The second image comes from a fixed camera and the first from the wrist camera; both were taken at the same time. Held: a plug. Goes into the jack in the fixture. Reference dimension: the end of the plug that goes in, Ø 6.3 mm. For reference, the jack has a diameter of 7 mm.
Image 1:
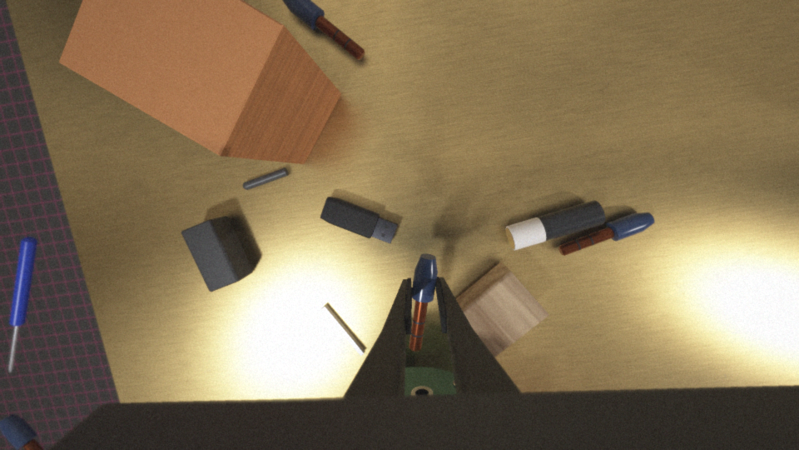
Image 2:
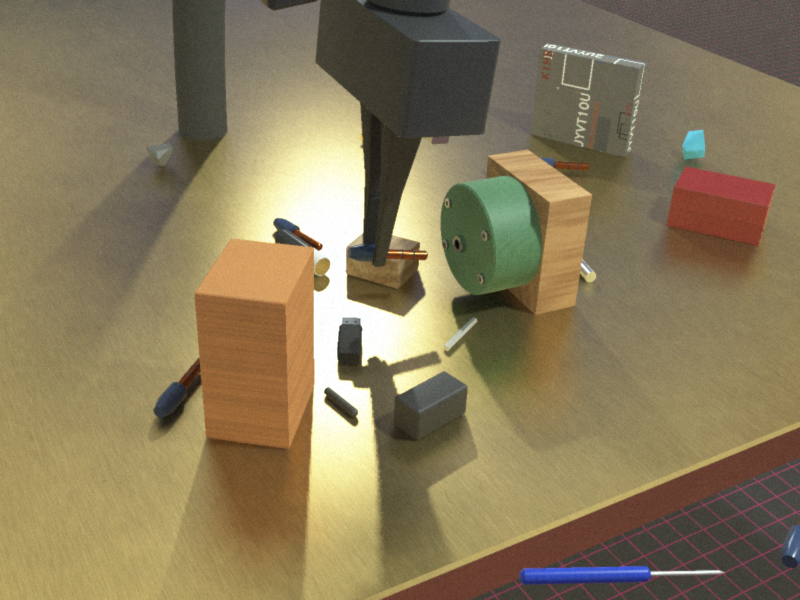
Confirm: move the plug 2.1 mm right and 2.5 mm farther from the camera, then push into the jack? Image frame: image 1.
No. That move goes the wrong way. Tilt the plug's rear end 11 deg left and 9 deg farther from the camera, pivoting on its leading end. Shift the plug 2.1 mm right and 2.5 mm closer to the camera. Then slide it straight in.
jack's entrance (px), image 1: (421, 392)
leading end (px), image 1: (414, 348)
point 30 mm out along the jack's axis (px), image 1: (418, 338)
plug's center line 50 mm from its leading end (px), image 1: (427, 259)
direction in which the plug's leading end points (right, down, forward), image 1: [-0.11, 0.95, 0.29]
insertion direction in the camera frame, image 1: [0.07, 0.99, 0.14]
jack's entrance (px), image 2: (457, 244)
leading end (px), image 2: (426, 255)
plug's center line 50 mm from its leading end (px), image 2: (351, 252)
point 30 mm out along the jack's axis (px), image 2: (415, 252)
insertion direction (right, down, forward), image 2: [0.90, -0.19, 0.38]
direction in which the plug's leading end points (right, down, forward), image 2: [0.95, 0.02, 0.31]
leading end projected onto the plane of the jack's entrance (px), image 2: (458, 249)
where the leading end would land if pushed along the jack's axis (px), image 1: (417, 390)
